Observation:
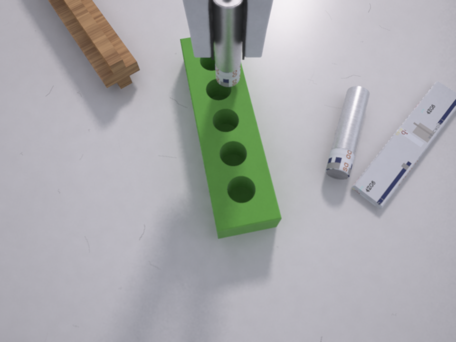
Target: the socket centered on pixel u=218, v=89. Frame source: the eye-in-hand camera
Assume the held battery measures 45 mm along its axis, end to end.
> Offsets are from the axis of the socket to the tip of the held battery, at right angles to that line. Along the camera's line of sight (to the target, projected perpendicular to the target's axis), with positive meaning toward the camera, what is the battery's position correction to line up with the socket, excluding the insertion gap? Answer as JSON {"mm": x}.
{"mm": 4}

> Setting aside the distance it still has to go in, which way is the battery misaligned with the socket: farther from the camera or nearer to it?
Farther

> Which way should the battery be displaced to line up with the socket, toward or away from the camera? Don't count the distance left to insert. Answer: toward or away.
toward

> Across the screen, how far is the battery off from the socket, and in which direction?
4 mm to the right
